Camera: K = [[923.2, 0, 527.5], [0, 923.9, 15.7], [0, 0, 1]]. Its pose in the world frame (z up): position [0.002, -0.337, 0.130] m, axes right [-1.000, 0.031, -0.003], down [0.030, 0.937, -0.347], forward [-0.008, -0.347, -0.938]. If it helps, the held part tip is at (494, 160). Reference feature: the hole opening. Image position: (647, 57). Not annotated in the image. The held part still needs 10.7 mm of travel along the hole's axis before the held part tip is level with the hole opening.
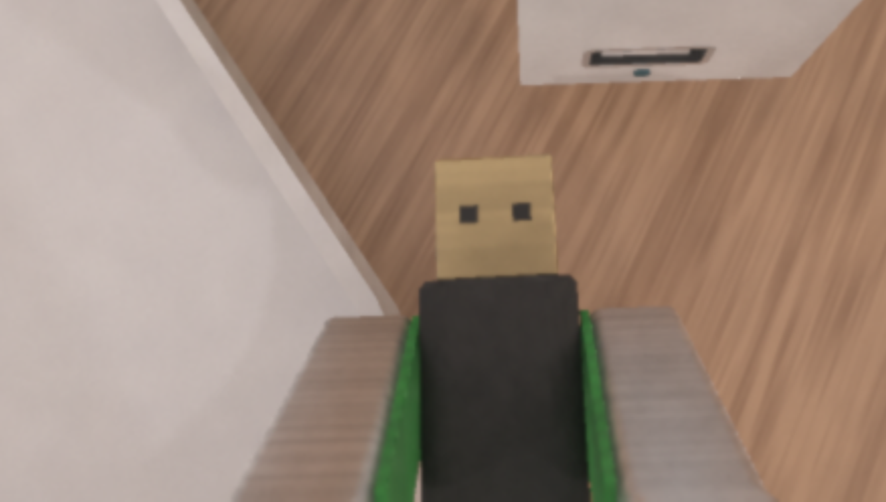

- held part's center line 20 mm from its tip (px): (501, 364)
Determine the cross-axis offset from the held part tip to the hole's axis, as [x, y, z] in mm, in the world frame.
[-16.8, 0.0, 0.1]
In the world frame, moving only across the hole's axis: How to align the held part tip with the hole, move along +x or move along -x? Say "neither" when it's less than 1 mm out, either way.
-x
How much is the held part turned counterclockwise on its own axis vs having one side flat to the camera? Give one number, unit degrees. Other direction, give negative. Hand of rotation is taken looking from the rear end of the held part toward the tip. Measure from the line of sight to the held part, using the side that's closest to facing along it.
+2
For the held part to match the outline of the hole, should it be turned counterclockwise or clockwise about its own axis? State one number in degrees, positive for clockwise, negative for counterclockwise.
0
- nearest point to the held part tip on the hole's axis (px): (655, 154)
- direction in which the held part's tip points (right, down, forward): [-0.05, -0.95, 0.32]
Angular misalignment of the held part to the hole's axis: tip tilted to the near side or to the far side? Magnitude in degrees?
2 degrees to the near side
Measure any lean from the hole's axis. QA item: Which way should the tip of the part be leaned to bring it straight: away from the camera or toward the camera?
The tip should be leaned 2° away from the camera.
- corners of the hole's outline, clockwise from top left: (591, 51), (708, 48), (700, 62), (588, 65)
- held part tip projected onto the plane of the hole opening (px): (492, 62)
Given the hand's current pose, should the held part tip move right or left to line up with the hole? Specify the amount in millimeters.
17 mm right
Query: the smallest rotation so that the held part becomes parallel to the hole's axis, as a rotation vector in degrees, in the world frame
[2, 0, -1]
